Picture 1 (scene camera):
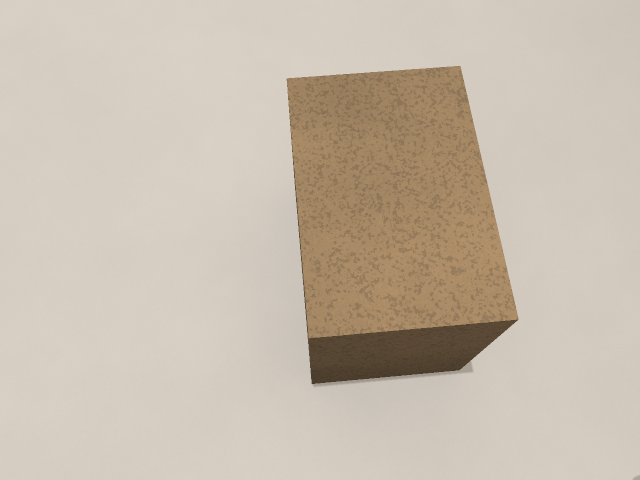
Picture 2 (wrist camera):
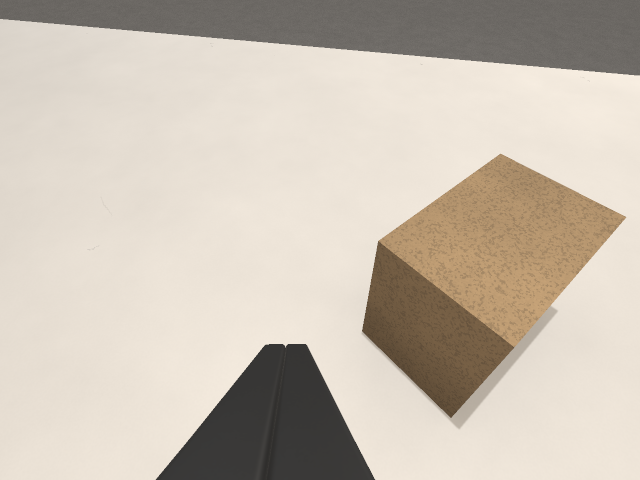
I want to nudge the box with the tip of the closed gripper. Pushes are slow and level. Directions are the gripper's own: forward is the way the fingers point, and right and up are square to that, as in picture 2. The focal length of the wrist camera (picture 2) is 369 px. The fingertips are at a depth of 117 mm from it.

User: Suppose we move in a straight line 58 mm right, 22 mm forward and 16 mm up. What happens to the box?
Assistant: It slides along with almost no turn.

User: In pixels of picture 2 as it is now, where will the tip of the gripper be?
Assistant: [447, 285]

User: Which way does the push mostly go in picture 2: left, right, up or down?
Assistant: right

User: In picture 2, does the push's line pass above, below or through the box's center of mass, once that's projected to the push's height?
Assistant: Through it
